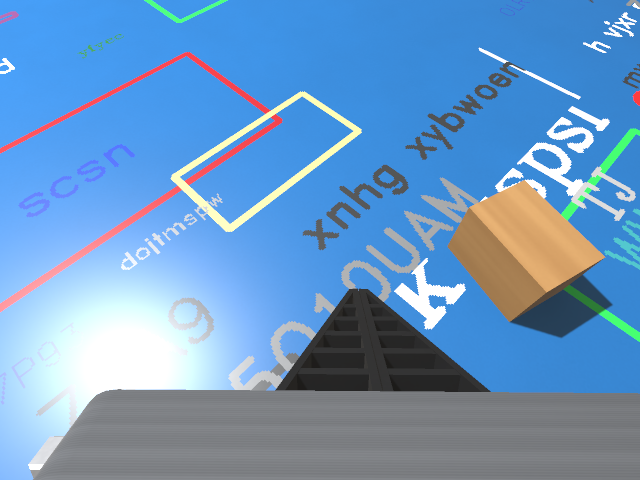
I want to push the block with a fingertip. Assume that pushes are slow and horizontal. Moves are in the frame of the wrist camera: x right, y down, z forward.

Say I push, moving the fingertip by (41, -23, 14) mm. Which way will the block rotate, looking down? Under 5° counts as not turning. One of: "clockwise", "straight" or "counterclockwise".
clockwise
